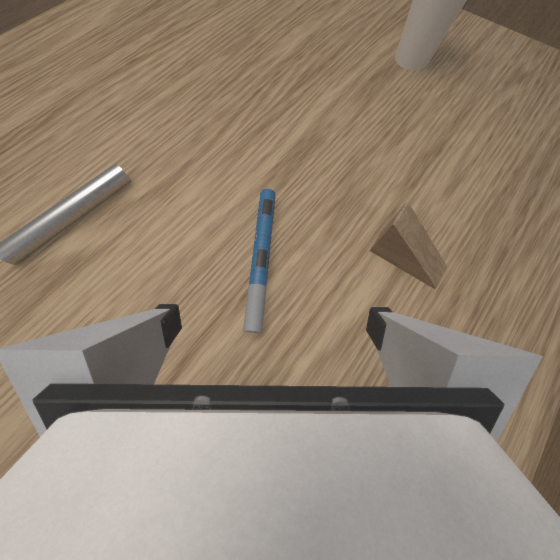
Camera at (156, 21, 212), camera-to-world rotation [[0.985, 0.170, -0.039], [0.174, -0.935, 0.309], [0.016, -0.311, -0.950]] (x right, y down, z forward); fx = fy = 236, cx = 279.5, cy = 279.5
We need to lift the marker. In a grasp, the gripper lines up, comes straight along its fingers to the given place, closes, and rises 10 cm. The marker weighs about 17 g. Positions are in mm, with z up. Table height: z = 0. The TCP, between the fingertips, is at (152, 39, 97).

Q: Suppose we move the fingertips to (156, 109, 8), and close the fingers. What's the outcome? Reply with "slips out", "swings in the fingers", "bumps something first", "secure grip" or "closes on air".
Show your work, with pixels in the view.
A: Open fingertips: (244, 259) and (341, 260)
Their height above the table: 8 mm
Way in: clear.
The fingers overlap it by 15 mm from their tips.
Width at the pads: 16 mm
Once gripped, the pads press on it about 10° from head-on.
Weight: about 17 g
Center of mass: (260, 256)
The pads can hold that.
Answer: secure grip
